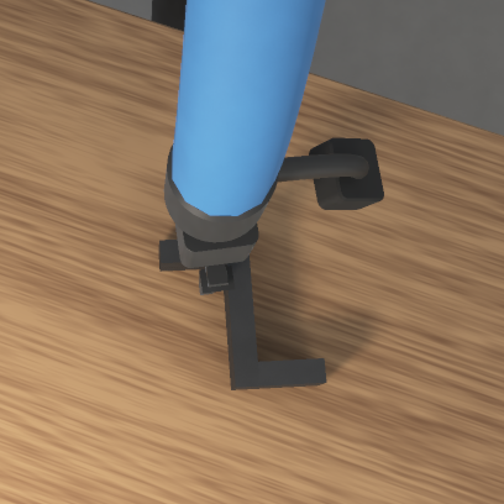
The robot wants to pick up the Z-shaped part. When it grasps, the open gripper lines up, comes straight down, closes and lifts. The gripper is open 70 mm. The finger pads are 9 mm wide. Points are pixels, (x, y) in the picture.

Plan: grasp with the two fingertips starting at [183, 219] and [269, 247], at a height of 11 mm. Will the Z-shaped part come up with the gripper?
No
